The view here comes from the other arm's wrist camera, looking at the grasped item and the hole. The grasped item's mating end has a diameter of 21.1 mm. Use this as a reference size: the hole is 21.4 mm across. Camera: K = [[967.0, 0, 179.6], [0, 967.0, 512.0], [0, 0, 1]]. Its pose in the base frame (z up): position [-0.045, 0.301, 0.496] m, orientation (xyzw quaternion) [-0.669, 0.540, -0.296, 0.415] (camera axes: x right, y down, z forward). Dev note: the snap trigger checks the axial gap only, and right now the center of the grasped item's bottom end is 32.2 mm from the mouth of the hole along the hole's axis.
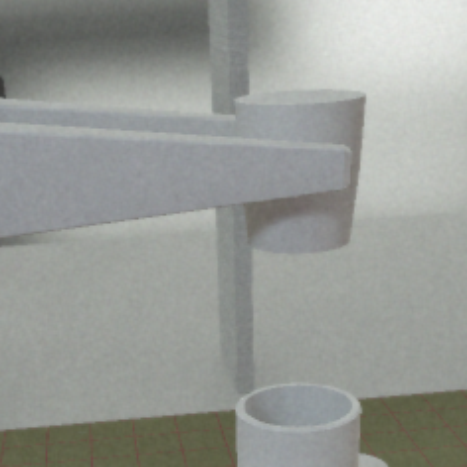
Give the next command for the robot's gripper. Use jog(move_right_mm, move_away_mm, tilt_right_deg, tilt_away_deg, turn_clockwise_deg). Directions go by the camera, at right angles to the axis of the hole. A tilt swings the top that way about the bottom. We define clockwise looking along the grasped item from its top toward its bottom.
jog(0.0, 0.0, 0, 0, 0)
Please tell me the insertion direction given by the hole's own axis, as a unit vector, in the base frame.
[0.00, 0.00, -1.00]
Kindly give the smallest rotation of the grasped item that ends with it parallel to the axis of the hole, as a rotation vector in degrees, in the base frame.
[0, 0, 0]
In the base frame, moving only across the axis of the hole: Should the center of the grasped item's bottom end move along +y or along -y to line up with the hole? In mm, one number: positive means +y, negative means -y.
0.0
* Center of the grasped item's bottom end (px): (298, 241)
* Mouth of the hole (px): (297, 405)
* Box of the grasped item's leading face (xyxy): [248, 229, 349, 253]
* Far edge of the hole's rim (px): (297, 385)
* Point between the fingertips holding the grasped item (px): (348, 153)
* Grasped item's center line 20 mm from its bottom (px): (299, 124)
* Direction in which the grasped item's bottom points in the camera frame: [0.05, 0.88, 0.48]
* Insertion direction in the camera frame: [0.05, 0.88, 0.48]
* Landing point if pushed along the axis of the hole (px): (297, 405)
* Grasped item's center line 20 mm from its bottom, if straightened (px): (299, 124)
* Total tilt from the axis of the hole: 0.1°
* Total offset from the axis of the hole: 0.0 mm
